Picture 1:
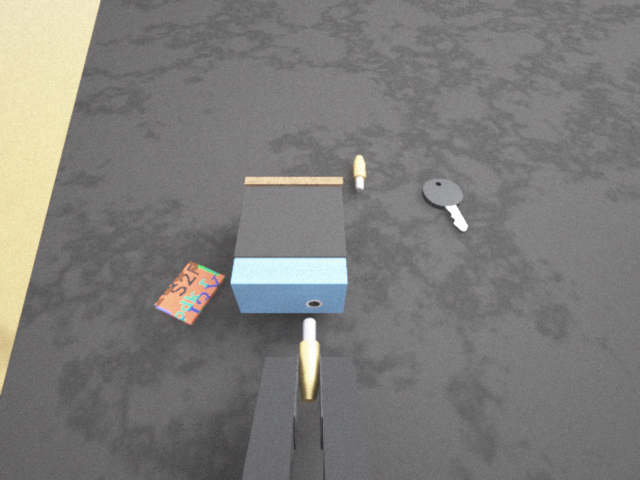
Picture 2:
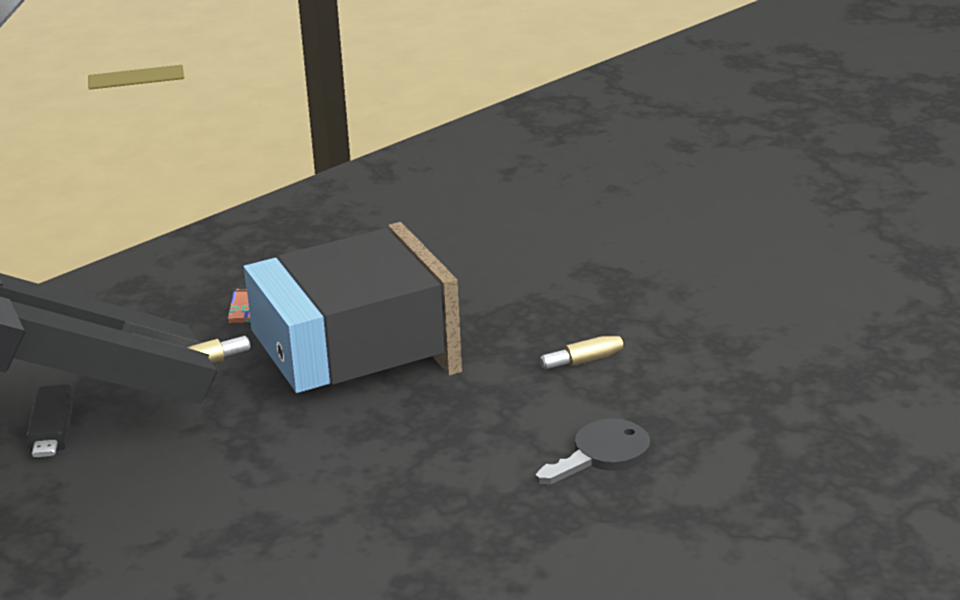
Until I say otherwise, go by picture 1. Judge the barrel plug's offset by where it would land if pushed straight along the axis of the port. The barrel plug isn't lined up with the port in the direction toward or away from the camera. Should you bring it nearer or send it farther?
Farther

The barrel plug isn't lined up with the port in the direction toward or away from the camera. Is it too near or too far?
Too near

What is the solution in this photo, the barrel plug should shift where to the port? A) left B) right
B
